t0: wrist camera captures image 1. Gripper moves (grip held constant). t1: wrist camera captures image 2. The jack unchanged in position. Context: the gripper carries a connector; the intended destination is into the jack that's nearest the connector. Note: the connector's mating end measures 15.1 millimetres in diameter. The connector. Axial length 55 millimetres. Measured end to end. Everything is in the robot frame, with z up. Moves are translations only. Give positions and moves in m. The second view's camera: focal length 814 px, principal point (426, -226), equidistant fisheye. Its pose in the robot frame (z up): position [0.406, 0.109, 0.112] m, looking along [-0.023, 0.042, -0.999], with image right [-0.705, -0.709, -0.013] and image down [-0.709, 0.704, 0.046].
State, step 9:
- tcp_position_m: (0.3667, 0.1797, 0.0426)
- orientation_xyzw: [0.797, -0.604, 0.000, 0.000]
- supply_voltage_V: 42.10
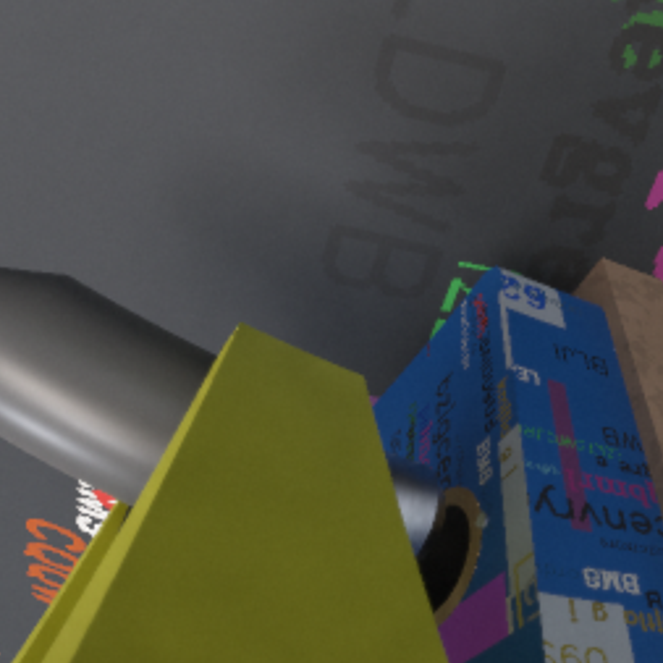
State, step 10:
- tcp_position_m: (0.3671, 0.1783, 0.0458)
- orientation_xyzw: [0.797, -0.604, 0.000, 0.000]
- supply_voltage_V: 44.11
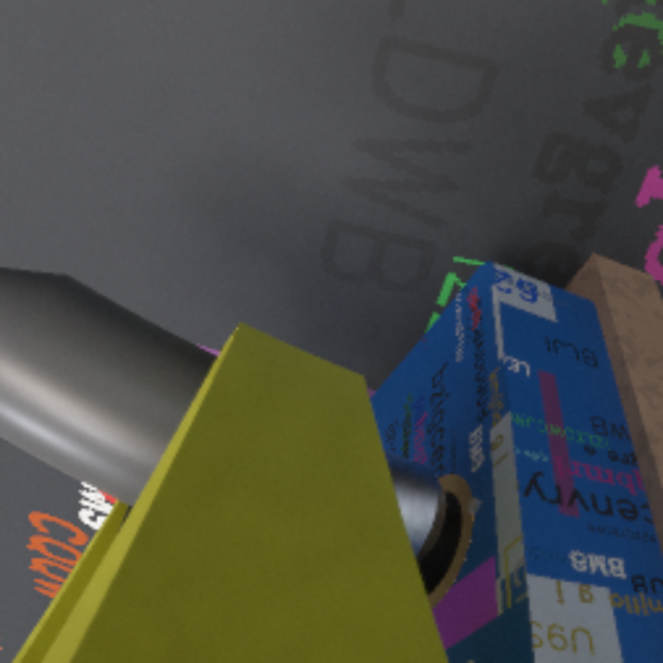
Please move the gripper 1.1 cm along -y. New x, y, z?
(0.3671, 0.1673, 0.0458)
